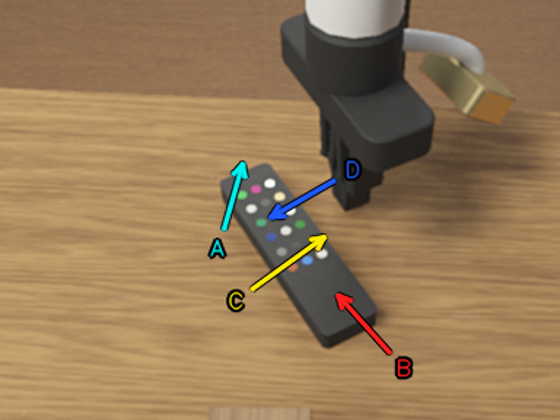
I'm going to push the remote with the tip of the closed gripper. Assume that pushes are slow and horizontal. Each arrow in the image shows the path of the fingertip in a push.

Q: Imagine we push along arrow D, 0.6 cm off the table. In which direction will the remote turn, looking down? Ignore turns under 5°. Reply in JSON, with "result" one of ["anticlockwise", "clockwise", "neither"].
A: {"result": "anticlockwise"}
